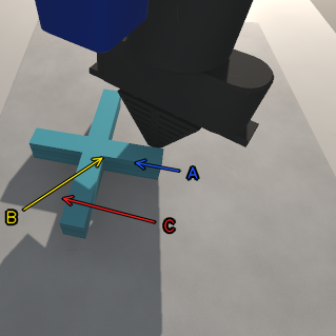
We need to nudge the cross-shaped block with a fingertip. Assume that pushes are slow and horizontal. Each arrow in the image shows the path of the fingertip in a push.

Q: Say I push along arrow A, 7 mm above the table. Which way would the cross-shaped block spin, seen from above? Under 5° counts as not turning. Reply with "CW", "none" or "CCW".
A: none

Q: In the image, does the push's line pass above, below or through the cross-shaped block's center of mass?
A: Through it

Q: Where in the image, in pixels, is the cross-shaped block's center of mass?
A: (95, 153)

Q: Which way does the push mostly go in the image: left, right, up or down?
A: left

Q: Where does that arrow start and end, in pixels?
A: From (179, 170) to (136, 162)
